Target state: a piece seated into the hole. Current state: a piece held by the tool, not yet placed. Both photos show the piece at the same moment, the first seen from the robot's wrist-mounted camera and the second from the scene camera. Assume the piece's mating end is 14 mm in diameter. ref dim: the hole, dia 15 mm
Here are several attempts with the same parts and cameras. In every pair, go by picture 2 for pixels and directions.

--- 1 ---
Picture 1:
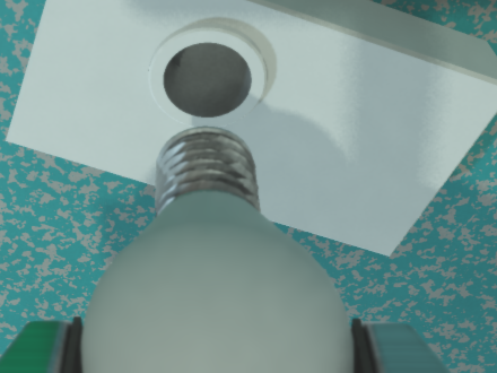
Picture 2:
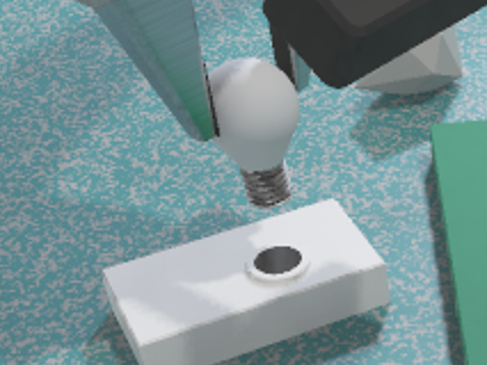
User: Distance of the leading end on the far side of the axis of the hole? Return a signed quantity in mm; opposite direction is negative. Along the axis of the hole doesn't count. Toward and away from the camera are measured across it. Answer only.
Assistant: -1.1
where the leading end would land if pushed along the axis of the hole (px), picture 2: (282, 261)

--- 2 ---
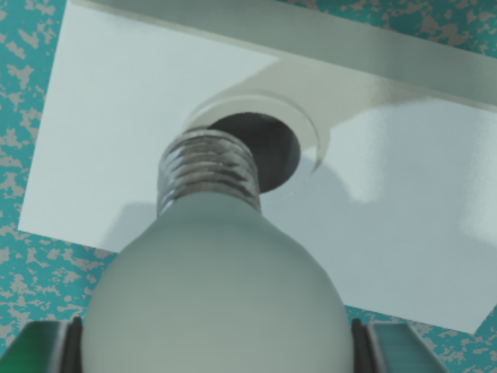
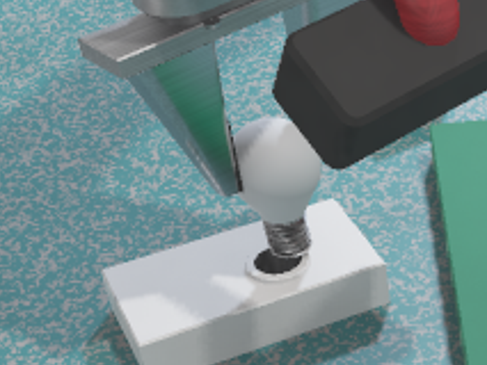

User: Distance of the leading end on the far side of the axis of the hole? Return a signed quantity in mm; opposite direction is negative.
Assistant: 3.4
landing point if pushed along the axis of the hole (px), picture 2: (291, 251)
